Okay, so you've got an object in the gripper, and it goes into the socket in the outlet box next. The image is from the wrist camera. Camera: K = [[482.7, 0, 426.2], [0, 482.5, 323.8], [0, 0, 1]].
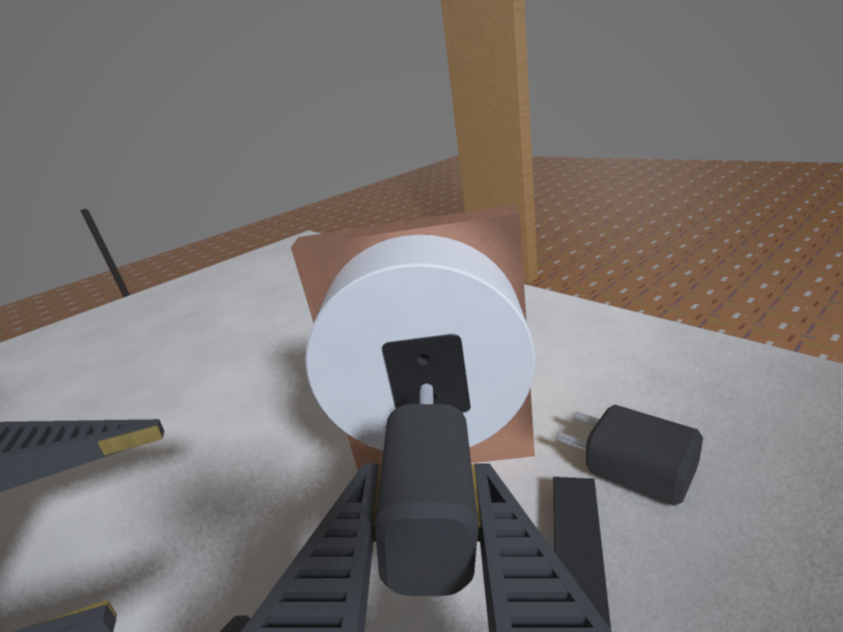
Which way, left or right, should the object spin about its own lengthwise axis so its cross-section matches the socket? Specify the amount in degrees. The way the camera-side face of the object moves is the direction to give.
9 degrees left
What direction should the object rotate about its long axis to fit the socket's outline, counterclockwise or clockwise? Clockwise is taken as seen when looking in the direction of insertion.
counterclockwise
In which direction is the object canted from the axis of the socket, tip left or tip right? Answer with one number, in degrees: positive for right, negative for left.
0
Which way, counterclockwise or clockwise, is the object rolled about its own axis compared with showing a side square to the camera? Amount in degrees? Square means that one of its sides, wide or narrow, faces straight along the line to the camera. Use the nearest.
0 degrees
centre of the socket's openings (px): (427, 379)
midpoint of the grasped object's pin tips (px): (426, 409)
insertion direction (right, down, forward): [0.00, -0.48, 0.88]
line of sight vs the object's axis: 38 degrees
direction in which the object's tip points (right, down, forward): [0.00, -0.48, 0.88]
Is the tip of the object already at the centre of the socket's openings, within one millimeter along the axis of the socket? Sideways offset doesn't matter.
no
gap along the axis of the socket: 19 mm
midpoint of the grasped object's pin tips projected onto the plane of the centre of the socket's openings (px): (426, 379)
